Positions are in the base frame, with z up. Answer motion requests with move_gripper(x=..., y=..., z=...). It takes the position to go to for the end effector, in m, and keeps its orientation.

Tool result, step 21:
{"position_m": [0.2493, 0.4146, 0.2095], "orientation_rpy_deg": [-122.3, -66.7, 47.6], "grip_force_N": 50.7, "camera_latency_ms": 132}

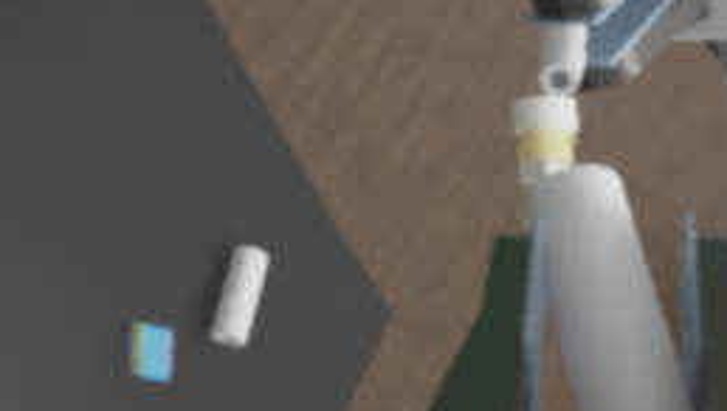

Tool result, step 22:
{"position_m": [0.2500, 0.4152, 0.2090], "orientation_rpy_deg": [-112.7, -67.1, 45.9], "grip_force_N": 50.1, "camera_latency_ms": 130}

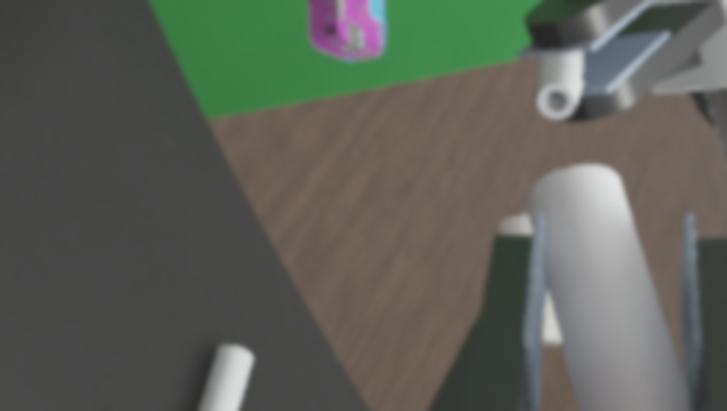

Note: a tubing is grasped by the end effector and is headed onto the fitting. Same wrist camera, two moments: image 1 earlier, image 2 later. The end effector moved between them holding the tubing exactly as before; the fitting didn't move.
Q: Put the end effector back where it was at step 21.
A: move_gripper(x=0.2493, y=0.4146, z=0.2095)
